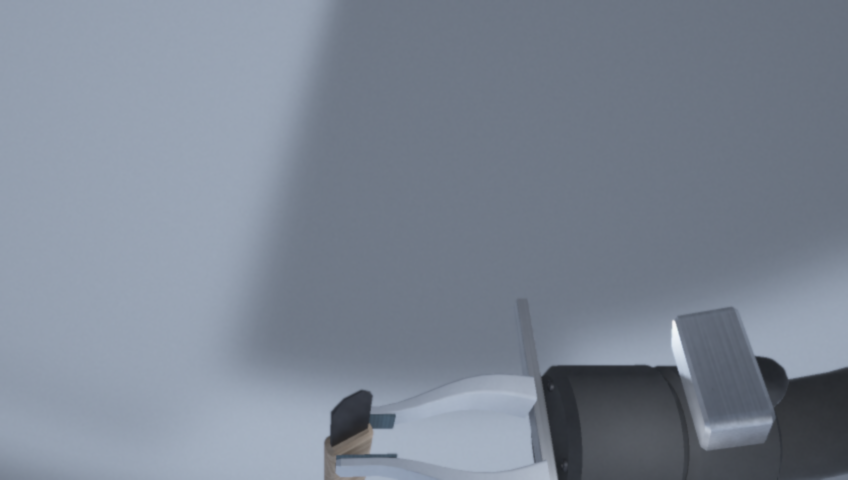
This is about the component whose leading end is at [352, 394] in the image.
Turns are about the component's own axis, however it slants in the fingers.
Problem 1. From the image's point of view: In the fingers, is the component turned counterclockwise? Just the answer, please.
yes

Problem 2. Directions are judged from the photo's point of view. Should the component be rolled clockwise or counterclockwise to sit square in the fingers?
clockwise

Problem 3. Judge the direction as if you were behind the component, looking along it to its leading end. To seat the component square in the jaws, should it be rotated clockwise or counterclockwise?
counterclockwise

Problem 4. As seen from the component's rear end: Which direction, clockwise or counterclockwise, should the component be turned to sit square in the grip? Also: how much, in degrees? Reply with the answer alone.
28° counterclockwise
